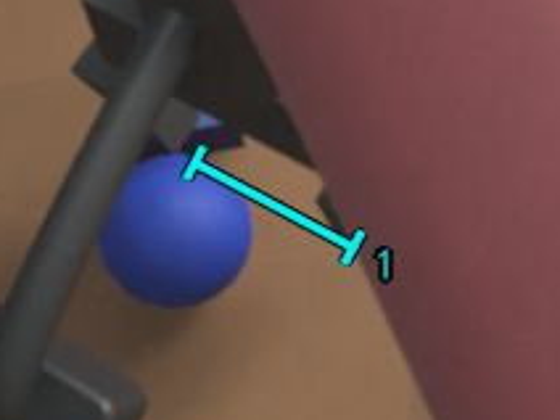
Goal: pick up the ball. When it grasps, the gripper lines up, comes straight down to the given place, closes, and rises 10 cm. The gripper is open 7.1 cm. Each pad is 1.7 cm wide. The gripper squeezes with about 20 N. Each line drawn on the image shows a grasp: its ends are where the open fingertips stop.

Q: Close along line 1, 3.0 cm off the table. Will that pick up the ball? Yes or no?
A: No
